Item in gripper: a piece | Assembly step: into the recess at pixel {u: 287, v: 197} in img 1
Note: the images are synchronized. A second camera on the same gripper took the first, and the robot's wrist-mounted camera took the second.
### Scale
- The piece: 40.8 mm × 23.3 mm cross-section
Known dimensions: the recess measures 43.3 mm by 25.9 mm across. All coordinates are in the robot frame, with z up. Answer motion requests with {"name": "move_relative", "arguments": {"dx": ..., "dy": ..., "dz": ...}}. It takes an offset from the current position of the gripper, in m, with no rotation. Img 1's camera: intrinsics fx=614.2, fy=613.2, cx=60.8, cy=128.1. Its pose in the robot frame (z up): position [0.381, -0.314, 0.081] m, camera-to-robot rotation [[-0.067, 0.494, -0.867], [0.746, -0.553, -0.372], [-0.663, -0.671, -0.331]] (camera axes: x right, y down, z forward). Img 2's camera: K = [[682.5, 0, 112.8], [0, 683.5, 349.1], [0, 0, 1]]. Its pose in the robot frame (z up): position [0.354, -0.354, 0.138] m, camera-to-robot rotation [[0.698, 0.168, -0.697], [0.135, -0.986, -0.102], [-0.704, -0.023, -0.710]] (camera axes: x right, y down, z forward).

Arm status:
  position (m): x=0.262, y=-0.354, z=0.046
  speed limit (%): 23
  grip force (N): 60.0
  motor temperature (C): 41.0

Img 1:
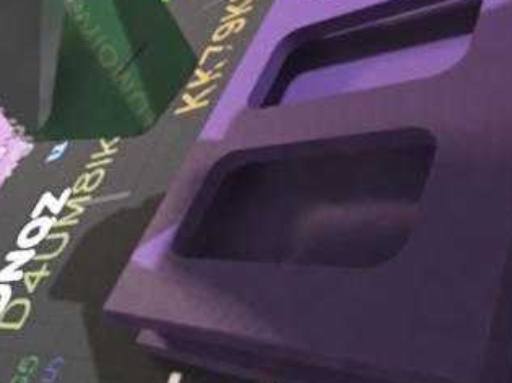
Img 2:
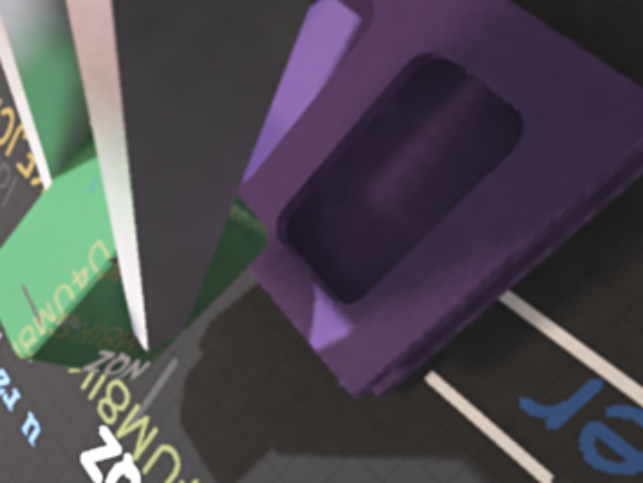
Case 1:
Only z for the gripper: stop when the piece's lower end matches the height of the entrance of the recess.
{"name": "move_relative", "arguments": {"dx": 0.000, "dy": 0.000, "dz": -0.021}}
